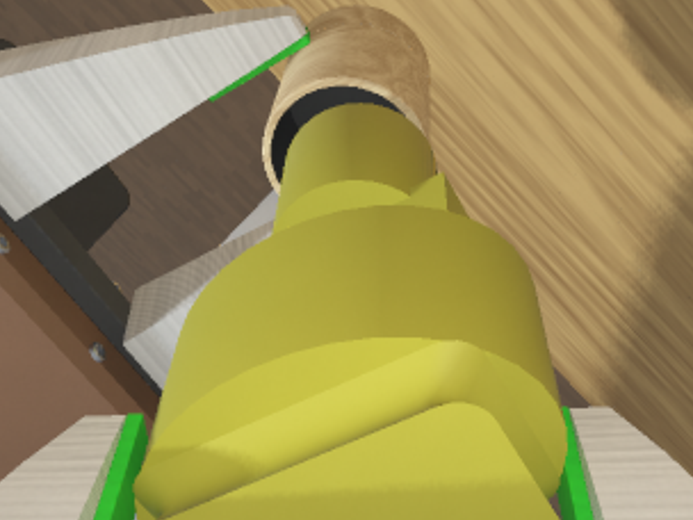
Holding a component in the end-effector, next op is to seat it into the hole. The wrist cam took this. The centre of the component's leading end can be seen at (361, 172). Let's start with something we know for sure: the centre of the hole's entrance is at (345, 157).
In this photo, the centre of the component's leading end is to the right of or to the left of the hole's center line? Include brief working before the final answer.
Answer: Tip at (361, 172), hole at (345, 157)
Gap along the axis ≈ 6.1 mm
Pushed straight in, it lands at (363, 158)
Its miss has a component of 17.5 px to the right
Scale that way ≈ 4.91 px/mm
Offset = 17.5 / 4.91 = 3.6 mm
Final answer: Right
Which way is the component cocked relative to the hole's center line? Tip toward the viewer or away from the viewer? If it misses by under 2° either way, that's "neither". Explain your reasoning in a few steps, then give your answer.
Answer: Tip at (361, 172)
50 mm back along its center line: (354, 315)
If it were straight, that would be at (341, 317)
The difference has a component of 3.9 px toward the viewer
At about 5.12 px/mm, that's 3.9 / 5.12 = 0.8 mm
Its rear end leans asin(0.8 / 50) = 1° that way, so its tip points away from the viewer
Final answer: neither
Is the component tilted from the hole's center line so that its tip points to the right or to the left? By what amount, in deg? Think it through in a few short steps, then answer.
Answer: Tip at (361, 172)
50 mm back along its center line: (354, 315)
If it were straight, that would be at (341, 317)
The difference has a component of 12.6 px to the right
At about 6.31 px/mm, that's 12.6 / 6.31 = 2.0 mm
Its rear end leans asin(2.0 / 50) = 2° that way, so its tip points to the left
Final answer: Left, 2°
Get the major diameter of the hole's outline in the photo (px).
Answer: 151 px
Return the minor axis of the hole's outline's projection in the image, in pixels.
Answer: 136 px
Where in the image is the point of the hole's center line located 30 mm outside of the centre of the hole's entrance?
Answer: (332, 232)
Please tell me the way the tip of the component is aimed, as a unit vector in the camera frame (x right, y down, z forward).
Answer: [-0.01, -0.60, 0.80]
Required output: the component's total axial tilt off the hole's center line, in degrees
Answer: 2°
